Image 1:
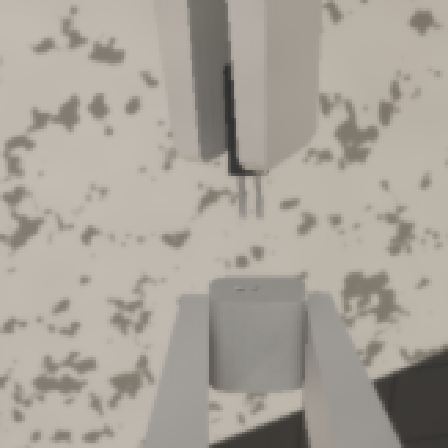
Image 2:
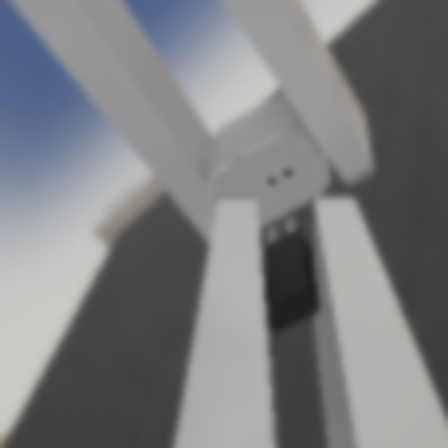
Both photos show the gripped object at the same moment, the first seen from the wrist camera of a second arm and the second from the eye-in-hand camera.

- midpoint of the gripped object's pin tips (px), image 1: x=251, y=217
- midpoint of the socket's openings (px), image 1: x=247, y=288
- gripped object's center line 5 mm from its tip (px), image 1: x=249, y=187
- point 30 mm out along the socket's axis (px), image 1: x=249, y=106
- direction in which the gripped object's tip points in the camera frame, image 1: [0.06, 0.97, 0.25]
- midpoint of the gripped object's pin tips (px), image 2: x=281, y=225
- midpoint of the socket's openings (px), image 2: x=280, y=178
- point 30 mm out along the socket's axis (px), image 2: x=277, y=281
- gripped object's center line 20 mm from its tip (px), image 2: x=288, y=295
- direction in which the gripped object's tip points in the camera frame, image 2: [0.01, -0.19, 0.98]
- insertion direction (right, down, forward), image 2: [0.06, -0.22, 0.97]
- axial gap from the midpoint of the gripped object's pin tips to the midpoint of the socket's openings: 11.6 mm
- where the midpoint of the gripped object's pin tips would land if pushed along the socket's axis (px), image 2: x=282, y=188
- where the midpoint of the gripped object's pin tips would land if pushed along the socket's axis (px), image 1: x=250, y=285
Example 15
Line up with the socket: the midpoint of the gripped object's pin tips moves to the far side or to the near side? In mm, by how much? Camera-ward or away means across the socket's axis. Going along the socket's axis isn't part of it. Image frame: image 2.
near side, 1.5 mm
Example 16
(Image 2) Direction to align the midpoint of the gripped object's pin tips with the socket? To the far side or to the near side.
near side
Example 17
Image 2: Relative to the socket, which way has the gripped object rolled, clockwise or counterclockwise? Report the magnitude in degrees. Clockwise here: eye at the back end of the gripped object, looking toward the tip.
Can't tell exactly from this view: probably between 13° clockwise and 24° counterclockwise. I'd look again from closer, or from another side.
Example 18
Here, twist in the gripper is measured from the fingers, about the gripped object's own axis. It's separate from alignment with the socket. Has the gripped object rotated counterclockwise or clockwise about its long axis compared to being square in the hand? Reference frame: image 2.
counterclockwise
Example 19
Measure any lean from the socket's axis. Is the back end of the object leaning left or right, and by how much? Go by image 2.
Right, 3°
